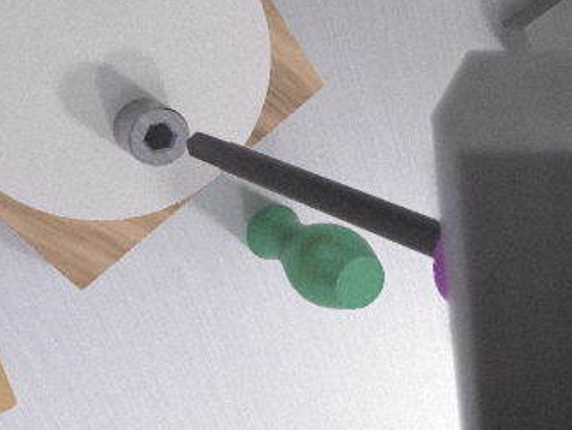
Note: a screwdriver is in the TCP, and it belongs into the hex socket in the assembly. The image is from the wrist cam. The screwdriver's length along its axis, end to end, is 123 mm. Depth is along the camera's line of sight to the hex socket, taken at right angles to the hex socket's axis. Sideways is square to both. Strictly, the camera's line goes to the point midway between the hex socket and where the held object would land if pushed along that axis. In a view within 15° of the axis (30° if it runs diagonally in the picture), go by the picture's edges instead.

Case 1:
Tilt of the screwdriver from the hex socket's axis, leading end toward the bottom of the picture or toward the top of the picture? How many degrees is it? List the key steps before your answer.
Leading end at [198, 144]
50 mm back along its center line: [373, 214]
If it were straight, that would be at [369, 246]
The difference has a component of 28.6 px toward the top of the picture
At about 7.02 px/mm, that's 28.6 / 7.02 = 4.1 mm
Its back end leans asin(4.1 / 50) = 5° that way, so its leading end points toward the bottom of the picture
Answer: 5 deg down
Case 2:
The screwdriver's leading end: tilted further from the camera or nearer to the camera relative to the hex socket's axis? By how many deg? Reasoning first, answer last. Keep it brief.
If it were straight, the screwdriver would be seen about 32° from end-on
It's seen about 29° from end-on
Its back end leans 32 - 29 = 3° nearer to the camera, so its leading end points further from the camera
Answer: 3 deg further
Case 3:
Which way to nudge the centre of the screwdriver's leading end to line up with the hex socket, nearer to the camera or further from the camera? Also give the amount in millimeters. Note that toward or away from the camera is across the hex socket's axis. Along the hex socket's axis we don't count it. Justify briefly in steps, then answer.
Leading end at [198, 144], hex socket at [160, 137]
Gap along the axis ≈ 28.6 mm
Pushed straight in, it lands at [124, 101]
Its miss has a component of 50.3 px nearer to the camera
Scale that way ≈ 5.07 px/mm
Offset = 50.3 / 5.07 = 9.9 mm
Answer: 9.9 mm further
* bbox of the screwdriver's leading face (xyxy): [185, 131, 211, 158]
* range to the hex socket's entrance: 21.2 cm
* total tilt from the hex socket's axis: 5 deg
